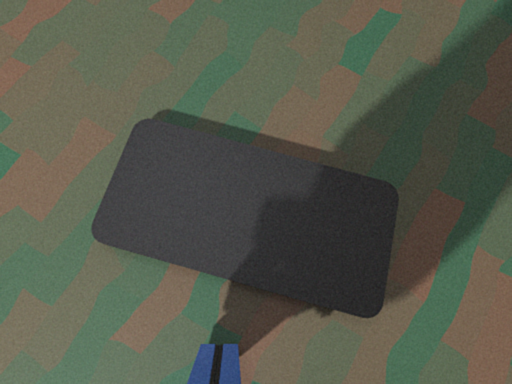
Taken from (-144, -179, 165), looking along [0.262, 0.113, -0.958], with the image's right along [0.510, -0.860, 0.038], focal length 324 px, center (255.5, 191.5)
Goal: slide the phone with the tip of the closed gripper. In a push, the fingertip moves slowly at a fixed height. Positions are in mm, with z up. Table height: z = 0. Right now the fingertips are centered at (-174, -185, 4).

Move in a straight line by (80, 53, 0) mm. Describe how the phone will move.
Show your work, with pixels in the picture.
The push goes from (219, 353) to (215, 156).
In the picture, it goes mostly up.
The center of mass is at (249, 212).
The push's line passes left of the center of mass.
Pushing up, left of the center of mass, turns it clockwise.
Answer: It slides, and turns clockwise by about 35° (seen from above).

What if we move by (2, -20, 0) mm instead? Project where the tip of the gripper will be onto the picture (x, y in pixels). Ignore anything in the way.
(260, 373)
